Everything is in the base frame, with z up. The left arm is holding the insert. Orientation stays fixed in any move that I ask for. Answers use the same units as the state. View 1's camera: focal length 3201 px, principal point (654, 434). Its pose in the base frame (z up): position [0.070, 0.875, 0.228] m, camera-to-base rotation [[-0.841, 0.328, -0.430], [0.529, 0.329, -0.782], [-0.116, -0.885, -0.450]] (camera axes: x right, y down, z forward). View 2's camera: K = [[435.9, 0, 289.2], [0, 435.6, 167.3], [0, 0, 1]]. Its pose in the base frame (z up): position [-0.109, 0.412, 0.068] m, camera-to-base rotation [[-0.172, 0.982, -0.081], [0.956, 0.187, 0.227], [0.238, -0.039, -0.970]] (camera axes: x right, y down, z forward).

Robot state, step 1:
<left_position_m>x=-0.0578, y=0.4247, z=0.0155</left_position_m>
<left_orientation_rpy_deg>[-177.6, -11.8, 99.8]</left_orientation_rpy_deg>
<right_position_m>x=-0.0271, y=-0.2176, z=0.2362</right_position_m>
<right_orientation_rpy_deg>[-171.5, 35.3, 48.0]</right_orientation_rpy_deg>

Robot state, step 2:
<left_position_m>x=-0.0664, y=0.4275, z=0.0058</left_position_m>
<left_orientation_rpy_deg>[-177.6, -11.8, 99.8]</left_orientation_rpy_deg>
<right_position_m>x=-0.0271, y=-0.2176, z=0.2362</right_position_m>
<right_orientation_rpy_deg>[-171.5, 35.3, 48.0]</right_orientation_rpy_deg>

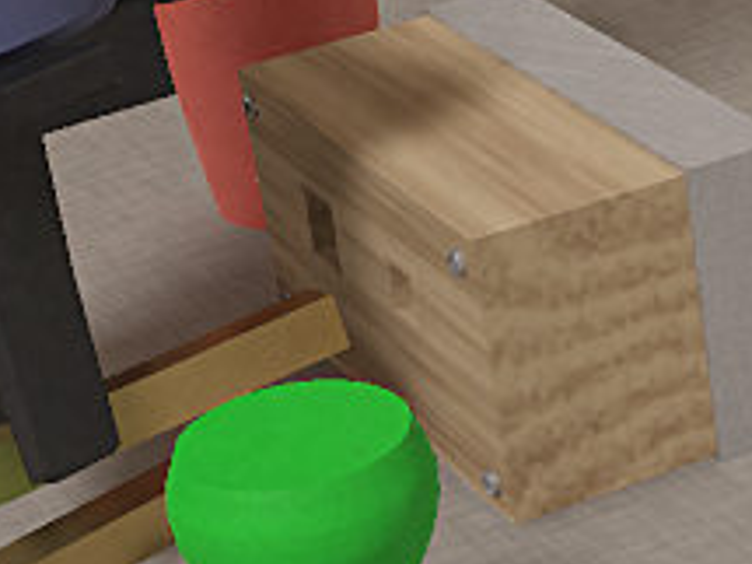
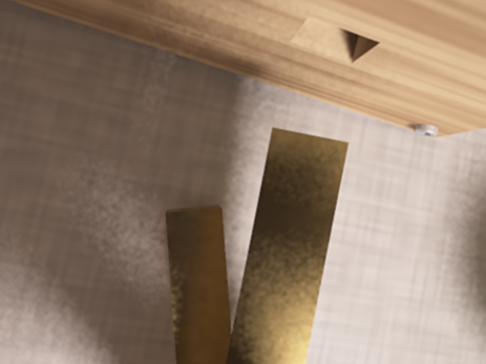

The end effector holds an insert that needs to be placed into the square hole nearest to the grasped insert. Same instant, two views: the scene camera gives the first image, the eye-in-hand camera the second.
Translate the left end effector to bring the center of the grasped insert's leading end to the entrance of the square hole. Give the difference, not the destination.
x=-0.0132, y=0.0011, z=0.0001
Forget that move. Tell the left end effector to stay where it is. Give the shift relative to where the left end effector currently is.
x=0.0000, y=0.0000, z=0.0000
